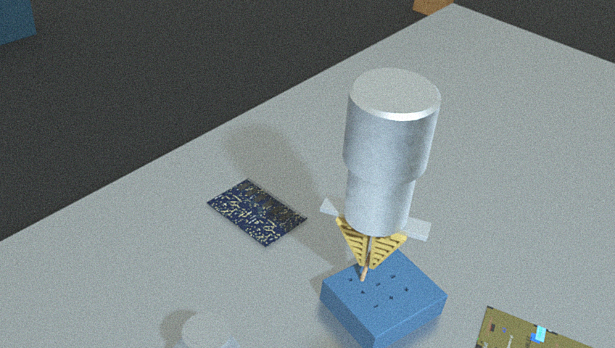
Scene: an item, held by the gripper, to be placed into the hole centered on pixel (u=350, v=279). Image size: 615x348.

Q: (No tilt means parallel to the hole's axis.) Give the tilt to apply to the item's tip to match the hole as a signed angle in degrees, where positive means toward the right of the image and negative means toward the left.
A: +4°
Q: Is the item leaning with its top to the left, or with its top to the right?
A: Top to the right
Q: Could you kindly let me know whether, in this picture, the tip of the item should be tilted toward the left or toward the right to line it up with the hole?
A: The tip should be tilted toward the right.
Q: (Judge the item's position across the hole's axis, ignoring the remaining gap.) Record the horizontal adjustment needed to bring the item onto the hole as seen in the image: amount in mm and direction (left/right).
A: 11.3 mm left
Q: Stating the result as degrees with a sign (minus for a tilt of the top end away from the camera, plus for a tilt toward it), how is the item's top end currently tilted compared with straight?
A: -4°
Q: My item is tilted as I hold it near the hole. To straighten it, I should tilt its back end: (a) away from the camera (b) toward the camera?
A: b
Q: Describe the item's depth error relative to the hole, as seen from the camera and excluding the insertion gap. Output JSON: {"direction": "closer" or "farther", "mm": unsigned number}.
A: {"direction": "farther", "mm": 2.6}
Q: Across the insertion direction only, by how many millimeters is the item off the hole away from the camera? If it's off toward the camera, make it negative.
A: +2.6 mm
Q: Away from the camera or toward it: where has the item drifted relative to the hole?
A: Away from it
